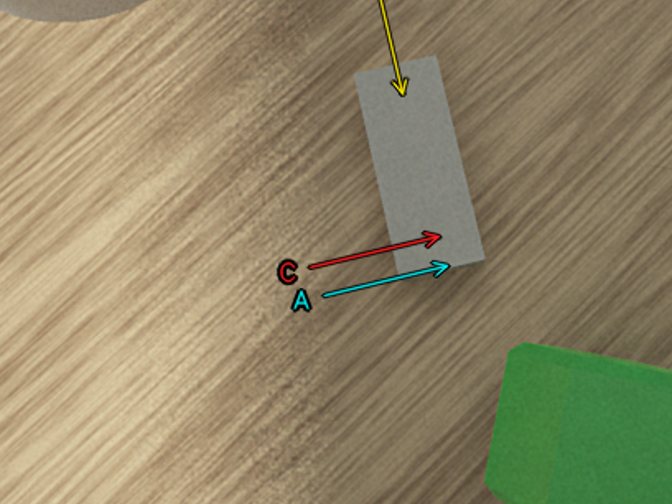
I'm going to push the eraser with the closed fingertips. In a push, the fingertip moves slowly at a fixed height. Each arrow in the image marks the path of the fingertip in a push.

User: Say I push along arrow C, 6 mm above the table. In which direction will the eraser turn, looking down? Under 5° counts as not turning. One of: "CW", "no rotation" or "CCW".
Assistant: CCW
